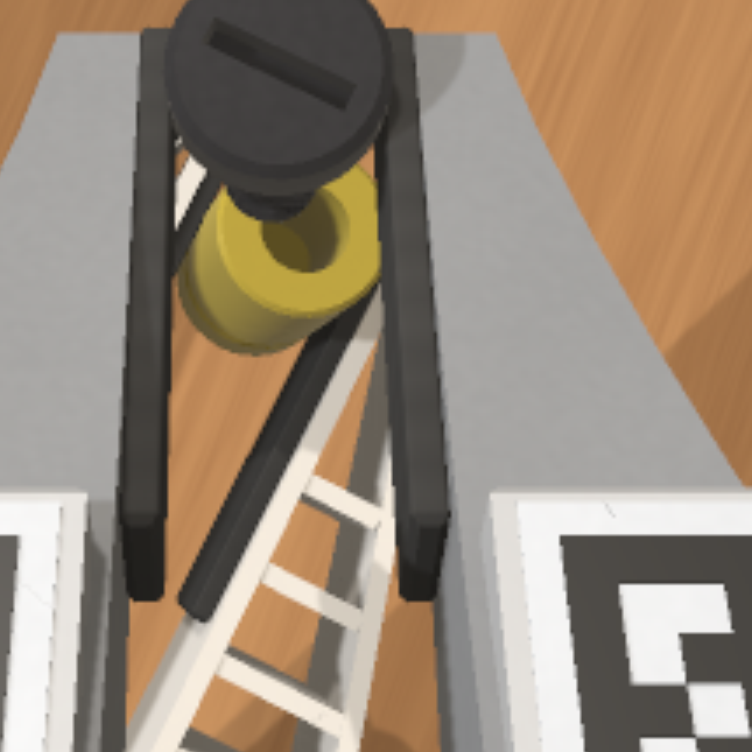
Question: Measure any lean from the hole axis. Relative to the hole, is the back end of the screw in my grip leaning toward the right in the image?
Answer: No
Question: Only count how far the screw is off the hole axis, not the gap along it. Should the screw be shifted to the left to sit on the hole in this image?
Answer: No
